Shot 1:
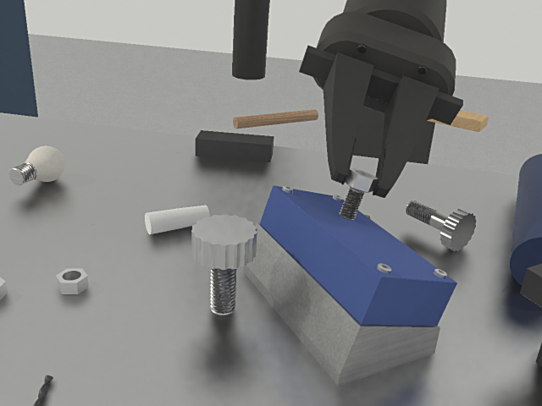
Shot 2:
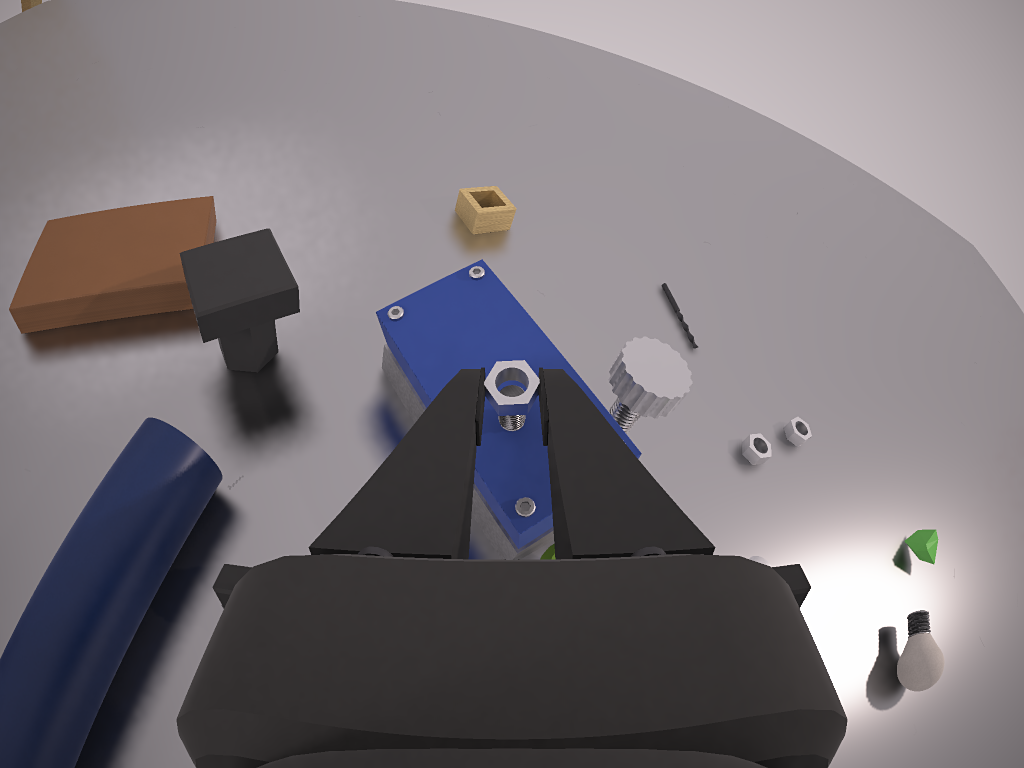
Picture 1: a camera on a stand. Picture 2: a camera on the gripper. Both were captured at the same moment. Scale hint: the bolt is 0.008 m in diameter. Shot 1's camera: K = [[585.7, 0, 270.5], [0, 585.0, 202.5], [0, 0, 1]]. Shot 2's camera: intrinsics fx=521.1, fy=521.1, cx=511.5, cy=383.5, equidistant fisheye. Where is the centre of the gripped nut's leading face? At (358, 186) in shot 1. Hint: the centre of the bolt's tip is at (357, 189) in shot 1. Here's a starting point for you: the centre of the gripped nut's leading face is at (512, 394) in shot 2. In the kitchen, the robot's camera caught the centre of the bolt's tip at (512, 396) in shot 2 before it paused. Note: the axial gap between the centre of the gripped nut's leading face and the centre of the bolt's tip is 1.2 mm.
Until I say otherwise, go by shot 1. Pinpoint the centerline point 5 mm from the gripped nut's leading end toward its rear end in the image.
(362, 177)

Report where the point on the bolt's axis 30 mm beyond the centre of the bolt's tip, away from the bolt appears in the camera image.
(381, 129)

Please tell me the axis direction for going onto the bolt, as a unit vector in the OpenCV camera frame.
[-0.32, 0.90, 0.28]

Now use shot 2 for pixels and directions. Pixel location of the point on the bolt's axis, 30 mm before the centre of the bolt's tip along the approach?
(512, 334)

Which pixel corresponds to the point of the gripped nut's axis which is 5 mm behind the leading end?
(512, 385)

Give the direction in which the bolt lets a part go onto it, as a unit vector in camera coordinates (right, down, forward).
[0.00, 0.48, 0.87]

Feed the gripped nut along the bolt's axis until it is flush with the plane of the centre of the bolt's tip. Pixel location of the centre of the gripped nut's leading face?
(512, 396)

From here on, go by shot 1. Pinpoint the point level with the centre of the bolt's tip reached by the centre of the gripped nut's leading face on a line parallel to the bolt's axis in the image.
(357, 189)
